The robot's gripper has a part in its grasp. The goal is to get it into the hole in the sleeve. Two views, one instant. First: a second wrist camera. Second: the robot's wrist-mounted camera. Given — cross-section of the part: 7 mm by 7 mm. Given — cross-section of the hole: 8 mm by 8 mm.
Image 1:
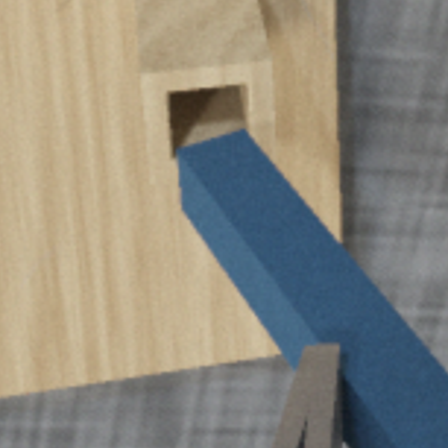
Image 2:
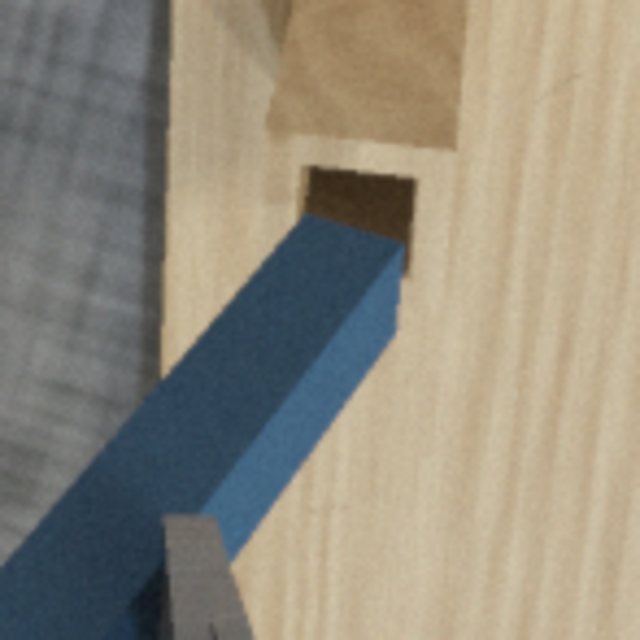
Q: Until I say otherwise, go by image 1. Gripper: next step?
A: Tilt the part's rear end 18 deg left, pivoting on its leading end. Shift the part 1 mm toward the camera. Then push it straight in.
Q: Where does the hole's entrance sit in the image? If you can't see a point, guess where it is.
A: (210, 122)
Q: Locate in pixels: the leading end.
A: (212, 168)
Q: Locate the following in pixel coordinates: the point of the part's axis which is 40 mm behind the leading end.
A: (416, 436)
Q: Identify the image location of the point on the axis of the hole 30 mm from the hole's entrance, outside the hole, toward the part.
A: (240, 316)
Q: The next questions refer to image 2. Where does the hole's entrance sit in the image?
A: (353, 222)
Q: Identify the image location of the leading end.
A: (350, 273)
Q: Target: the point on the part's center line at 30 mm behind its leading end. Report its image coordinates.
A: (139, 542)
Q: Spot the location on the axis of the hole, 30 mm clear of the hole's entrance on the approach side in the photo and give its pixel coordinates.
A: (308, 509)
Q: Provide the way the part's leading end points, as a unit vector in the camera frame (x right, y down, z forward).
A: [0.49, -0.33, 0.80]
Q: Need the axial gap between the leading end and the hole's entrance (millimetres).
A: 7 mm
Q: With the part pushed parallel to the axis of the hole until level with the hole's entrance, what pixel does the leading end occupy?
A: (359, 214)
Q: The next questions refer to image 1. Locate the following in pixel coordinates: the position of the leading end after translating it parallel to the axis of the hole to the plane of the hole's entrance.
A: (207, 129)
